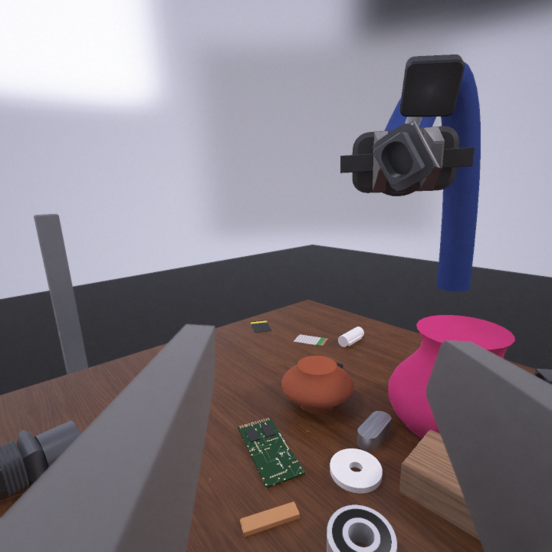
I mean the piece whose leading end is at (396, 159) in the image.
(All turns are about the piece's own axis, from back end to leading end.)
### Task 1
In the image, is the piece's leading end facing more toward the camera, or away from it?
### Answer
toward
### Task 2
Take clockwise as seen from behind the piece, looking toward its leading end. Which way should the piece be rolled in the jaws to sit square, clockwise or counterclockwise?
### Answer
counterclockwise
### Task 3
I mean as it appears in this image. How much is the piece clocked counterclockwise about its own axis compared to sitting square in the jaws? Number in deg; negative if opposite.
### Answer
30
